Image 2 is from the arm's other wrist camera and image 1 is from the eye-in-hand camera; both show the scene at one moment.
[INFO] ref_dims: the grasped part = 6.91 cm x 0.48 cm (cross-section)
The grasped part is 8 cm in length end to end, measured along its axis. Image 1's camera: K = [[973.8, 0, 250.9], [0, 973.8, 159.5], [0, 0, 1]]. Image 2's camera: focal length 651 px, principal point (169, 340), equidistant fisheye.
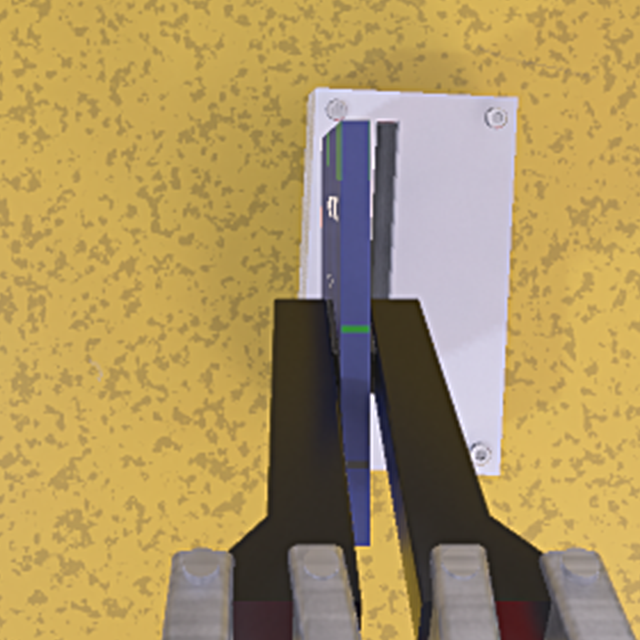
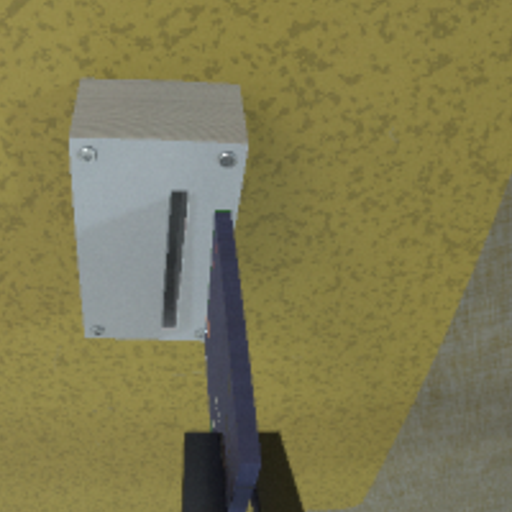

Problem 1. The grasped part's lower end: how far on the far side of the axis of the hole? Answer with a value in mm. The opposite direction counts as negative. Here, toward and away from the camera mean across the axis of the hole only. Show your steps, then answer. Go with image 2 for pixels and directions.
Leading end at (216, 285), hole at (173, 268)
Gap along the axis ≈ 11.9 mm
Pushed straight in, it lands at (214, 259)
Its miss has a component of 7.6 px toward the camera
Scale that way ≈ 1.97 px/mm
Offset = 7.6 / 1.97 = 3.9 mm
Answer: -3.9
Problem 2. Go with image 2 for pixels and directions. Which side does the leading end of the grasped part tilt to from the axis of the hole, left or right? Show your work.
Leading end at (216, 285)
50 mm back along its center line: (228, 420)
If it were straight, that would be at (223, 419)
The difference has a component of 5.3 px right
At about 3.49 px/mm, that's 5.3 / 3.49 = 1.5 mm
Its rear end leans asin(1.5 / 50) = 2° that way, so its leading end points left
Answer: left
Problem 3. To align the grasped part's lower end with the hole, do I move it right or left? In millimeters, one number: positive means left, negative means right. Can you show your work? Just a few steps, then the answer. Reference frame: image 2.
Leading end at (216, 285), hole at (173, 268)
Gap along the axis ≈ 11.9 mm
Pushed straight in, it lands at (214, 259)
Its miss has a component of 41.0 px right
Scale that way ≈ 2.91 px/mm
Offset = 41.0 / 2.91 = 14.1 mm
Answer: 14.1
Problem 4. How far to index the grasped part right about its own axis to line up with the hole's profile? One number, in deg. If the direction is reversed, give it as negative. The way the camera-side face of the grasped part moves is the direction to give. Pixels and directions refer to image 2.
3
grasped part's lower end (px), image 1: (330, 280)
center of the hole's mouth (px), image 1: (380, 257)
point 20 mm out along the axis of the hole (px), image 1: (392, 265)
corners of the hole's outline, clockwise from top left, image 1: (376, 120), (397, 121), (384, 393), (363, 392)
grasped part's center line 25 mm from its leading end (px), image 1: (336, 292)
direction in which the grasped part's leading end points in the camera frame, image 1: [0.03, 0.02, 1.00]
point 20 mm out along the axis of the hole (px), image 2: (174, 313)
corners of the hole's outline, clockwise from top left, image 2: (171, 191), (188, 192), (175, 328), (162, 328)
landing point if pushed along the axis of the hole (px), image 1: (326, 274)
